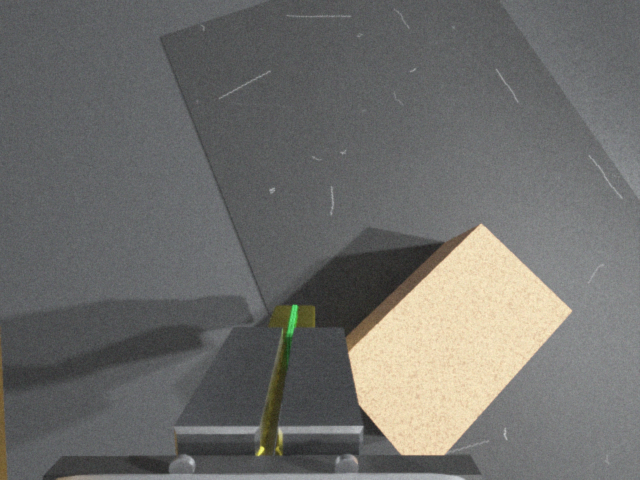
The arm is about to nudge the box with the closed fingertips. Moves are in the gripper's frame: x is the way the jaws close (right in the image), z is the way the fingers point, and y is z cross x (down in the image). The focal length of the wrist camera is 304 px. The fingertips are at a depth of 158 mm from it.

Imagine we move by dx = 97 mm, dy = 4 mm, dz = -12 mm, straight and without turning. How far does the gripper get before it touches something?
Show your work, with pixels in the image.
Path of the gripper's tip: [295, 319] to [493, 337]
Height above the table: 31 mm to 41 mm
After 18 mm, a finger hits the box at [350, 351].
Answer: About 18 mm

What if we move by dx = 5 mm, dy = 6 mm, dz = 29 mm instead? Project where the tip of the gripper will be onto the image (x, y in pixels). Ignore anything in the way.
[306, 308]
